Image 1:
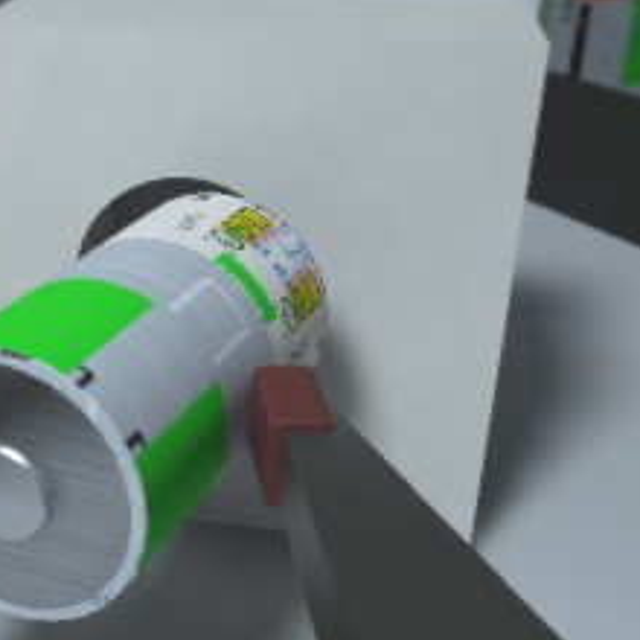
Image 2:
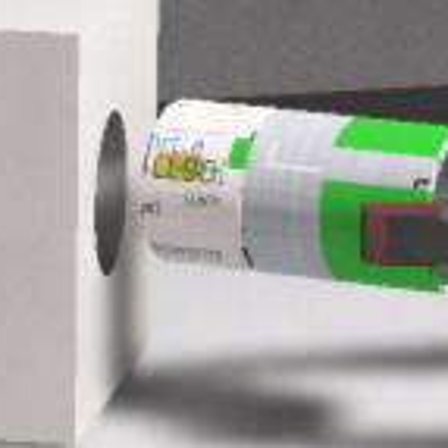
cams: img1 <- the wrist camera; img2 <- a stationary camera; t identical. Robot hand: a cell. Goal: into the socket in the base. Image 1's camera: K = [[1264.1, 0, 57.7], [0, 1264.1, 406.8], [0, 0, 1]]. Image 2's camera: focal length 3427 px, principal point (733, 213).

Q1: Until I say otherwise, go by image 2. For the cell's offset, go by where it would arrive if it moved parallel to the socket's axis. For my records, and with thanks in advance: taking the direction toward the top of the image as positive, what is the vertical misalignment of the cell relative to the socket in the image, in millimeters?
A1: +3.2 mm

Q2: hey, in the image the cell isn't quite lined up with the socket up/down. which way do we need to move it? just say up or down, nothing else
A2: down

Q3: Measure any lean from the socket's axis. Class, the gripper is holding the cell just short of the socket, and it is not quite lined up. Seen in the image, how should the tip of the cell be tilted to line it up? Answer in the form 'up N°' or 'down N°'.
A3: down 3°

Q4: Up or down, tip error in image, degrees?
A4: Up 3°

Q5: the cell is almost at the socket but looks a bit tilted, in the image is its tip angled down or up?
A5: its tip is angled up.

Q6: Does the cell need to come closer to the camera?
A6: Yes.

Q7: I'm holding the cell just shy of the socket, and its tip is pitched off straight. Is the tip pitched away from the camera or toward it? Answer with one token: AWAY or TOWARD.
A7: AWAY

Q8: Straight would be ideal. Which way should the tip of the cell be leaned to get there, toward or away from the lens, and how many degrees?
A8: Toward the lens, 15°
